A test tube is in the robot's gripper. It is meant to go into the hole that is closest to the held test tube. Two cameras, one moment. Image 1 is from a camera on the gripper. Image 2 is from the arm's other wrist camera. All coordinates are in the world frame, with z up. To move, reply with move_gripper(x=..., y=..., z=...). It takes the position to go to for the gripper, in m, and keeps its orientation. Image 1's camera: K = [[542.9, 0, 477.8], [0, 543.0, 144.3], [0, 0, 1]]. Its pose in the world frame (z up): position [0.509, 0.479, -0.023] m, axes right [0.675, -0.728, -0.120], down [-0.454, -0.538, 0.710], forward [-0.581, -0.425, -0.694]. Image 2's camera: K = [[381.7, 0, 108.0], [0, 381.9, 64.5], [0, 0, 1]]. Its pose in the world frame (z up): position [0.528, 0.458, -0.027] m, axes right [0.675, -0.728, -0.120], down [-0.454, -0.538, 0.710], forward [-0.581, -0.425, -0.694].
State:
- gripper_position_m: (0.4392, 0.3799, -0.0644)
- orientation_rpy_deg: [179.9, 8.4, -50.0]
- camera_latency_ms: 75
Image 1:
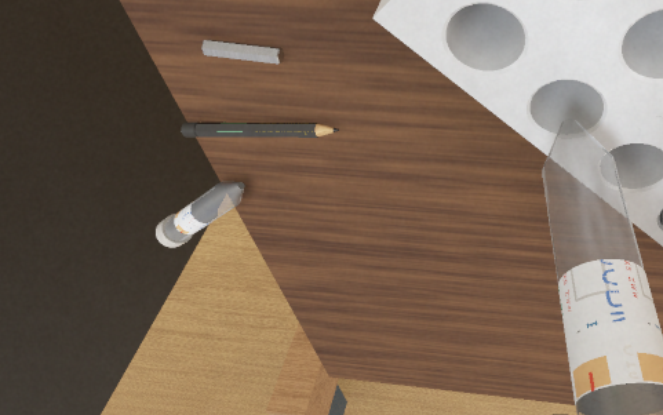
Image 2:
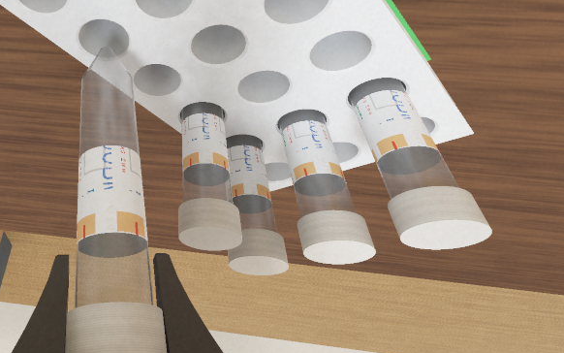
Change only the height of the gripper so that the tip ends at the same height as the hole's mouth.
move_gripper(x=0.4392, y=0.3799, z=-0.0665)
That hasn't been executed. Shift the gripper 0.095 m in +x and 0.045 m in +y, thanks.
move_gripper(x=0.5342, y=0.4249, z=-0.0644)
